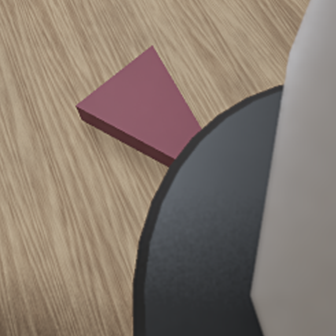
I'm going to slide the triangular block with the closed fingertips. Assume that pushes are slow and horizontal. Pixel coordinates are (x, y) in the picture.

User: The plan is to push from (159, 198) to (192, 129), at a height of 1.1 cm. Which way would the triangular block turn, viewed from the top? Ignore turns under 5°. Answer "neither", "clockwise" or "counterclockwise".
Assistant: counterclockwise
